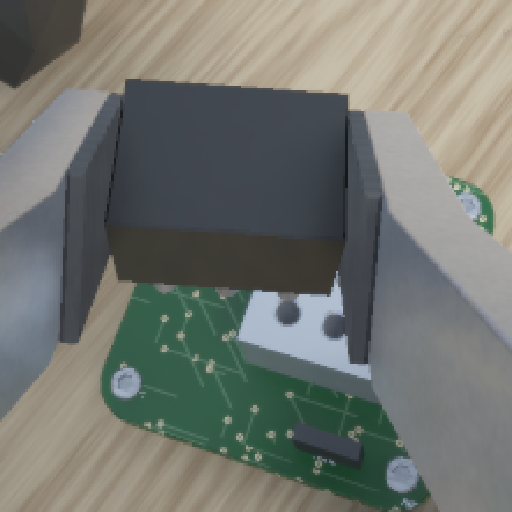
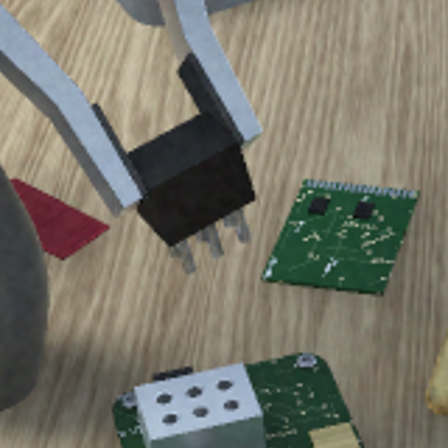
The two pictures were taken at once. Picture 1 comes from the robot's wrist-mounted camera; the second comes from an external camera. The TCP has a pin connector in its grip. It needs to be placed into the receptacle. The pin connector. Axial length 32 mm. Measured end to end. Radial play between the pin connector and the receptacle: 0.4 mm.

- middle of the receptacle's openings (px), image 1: (341, 301)
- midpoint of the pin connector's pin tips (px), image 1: (229, 254)
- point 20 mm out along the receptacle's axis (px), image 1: (331, 256)
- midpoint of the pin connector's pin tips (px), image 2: (210, 246)
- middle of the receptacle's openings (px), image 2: (197, 400)
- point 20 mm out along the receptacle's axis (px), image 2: (190, 340)
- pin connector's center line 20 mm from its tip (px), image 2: (190, 185)
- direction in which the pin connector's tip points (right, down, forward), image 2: [0.24, 0.80, 0.56]
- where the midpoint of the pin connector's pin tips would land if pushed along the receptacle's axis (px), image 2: (223, 367)
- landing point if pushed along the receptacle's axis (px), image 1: (267, 345)
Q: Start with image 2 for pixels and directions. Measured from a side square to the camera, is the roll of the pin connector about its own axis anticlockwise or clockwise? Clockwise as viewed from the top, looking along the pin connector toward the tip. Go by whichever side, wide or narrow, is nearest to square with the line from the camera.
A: anticlockwise
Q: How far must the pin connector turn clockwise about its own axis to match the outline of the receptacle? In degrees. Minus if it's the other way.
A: 15
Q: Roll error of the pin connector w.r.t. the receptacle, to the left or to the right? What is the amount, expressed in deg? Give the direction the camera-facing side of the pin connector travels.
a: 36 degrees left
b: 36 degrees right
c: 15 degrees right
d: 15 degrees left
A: c
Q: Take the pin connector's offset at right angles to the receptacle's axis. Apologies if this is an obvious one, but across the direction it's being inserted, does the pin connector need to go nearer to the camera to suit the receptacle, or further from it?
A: nearer
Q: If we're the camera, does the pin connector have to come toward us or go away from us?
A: toward us
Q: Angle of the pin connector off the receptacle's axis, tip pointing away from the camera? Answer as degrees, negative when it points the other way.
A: 2
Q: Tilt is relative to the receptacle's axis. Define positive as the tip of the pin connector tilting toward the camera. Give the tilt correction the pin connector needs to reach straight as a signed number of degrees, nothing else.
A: 2
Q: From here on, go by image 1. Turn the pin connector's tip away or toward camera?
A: toward
